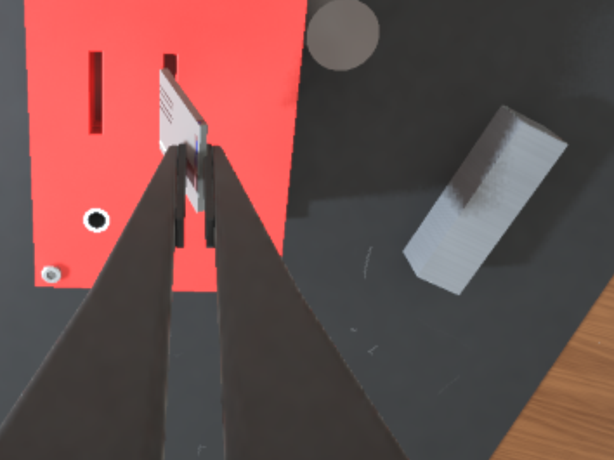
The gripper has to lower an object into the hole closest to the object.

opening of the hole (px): (169, 96)
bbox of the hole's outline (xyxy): [161, 54, 177, 136]
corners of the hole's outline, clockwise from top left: (164, 54), (177, 54), (174, 136), (161, 136)
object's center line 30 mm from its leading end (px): (199, 166)
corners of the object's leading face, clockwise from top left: (159, 68), (167, 67), (166, 147), (159, 148)
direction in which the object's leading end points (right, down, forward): [-0.31, -0.49, 0.81]
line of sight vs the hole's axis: 17 deg
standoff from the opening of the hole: 22.5 mm
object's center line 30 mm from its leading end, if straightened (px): (160, 150)
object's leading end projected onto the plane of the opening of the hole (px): (165, 85)
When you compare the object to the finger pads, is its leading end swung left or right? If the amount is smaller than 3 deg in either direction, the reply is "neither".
left
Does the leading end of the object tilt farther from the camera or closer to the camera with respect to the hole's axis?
closer
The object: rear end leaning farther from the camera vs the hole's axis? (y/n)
yes
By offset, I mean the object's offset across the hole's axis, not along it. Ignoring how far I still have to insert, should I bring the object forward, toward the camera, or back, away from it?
I should bring it back.
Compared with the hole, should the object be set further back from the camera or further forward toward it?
Further back
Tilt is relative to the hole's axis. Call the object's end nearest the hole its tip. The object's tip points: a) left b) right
a
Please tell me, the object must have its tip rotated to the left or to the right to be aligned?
To the right.
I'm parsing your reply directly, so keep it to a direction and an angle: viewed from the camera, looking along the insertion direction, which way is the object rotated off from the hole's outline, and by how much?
counterclockwise 3°
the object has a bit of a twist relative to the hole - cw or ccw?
ccw
